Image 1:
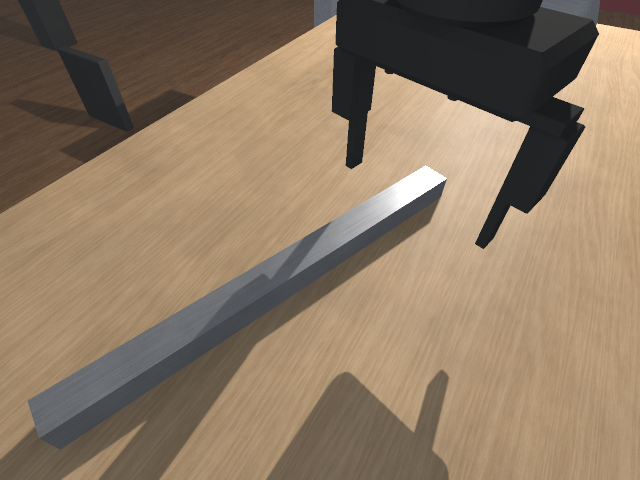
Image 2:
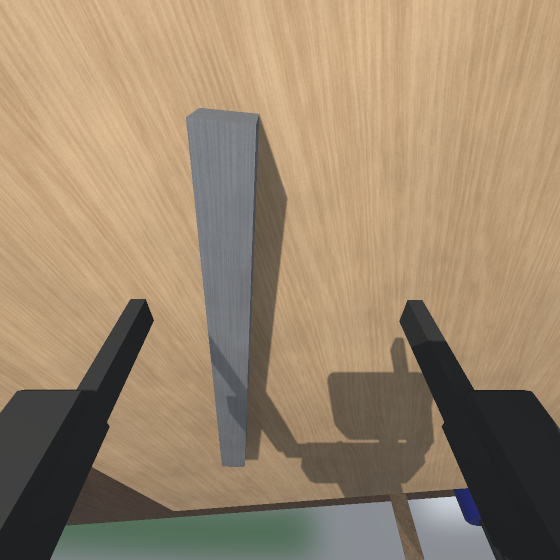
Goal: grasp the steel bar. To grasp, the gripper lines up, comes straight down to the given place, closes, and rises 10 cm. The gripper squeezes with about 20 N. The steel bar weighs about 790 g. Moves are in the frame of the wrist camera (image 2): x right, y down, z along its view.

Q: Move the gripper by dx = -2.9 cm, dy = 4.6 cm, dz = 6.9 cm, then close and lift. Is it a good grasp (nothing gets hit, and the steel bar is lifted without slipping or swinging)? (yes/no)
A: yes

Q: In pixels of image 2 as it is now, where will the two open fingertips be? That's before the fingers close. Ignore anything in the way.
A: [154, 371] and [306, 371]

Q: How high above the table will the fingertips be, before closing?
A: 1.1 cm

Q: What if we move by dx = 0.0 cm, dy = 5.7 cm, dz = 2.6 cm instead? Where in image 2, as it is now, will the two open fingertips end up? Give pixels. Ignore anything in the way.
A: [177, 425] and [377, 425]

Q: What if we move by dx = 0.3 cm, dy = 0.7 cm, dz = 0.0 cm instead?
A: [159, 325] and [410, 326]

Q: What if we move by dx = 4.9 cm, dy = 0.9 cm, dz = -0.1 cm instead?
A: [283, 332] and [534, 333]

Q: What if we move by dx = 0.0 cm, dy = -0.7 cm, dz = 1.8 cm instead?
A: [170, 286] and [384, 287]
